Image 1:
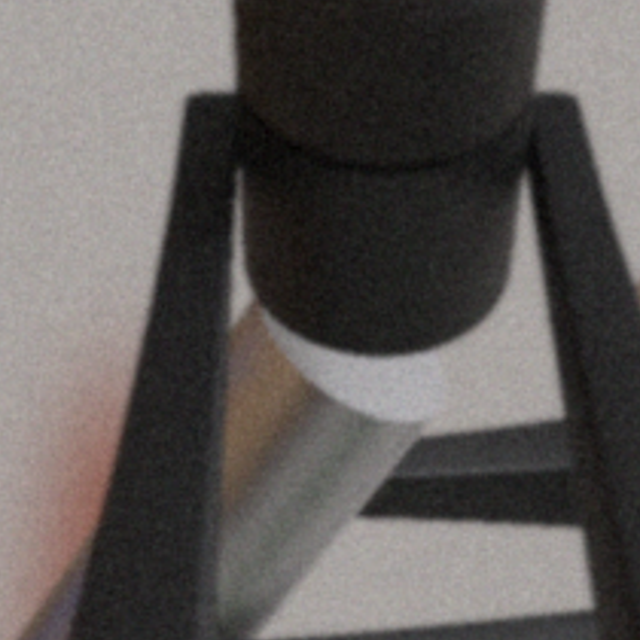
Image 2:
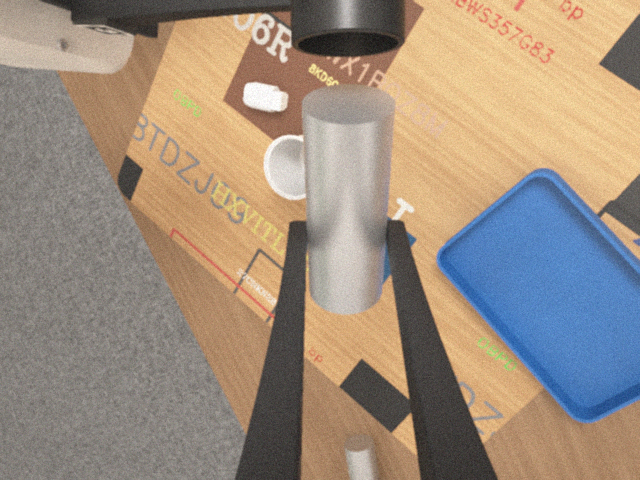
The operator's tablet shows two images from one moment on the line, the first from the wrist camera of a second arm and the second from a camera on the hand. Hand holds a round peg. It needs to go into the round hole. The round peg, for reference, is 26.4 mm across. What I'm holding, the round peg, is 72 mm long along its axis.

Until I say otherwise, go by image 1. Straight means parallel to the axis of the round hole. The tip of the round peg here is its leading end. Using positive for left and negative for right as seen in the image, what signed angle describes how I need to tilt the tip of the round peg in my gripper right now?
29°

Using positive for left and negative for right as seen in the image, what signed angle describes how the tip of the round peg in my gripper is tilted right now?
-29°
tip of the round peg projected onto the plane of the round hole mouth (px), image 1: [357, 258]
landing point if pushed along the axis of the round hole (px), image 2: [348, 47]
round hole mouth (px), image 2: [347, 45]
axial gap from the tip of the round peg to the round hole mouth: 15.2 mm
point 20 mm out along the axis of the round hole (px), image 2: [348, 119]
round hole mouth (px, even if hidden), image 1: [376, 252]

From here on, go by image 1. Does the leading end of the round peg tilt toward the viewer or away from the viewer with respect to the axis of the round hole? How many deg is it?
away, 16 degrees

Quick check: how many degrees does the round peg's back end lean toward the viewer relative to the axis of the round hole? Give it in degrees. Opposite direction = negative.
16
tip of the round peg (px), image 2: [348, 102]
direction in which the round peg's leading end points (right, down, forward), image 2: [-0.02, -0.78, -0.62]
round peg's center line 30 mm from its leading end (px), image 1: [236, 500]
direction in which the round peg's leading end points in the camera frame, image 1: [0.50, -0.74, -0.45]
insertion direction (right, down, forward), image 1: [0.00, -0.70, -0.71]
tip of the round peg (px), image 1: [354, 340]

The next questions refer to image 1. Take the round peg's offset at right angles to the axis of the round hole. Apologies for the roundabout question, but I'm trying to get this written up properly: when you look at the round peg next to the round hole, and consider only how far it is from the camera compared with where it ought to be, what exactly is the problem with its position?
It's too close to the camera

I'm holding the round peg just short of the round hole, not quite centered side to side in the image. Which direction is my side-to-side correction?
Rightward.

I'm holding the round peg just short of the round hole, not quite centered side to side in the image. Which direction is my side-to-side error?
Leftward.
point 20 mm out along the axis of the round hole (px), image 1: [371, 359]

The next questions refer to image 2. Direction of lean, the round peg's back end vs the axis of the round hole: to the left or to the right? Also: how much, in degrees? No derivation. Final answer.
left, 1 degree

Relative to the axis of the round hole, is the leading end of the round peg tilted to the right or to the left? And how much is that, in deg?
right, 1 degree

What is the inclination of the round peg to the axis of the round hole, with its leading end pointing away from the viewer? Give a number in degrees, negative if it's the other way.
-33

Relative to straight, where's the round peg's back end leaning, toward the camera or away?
It's leaning away from the camera.
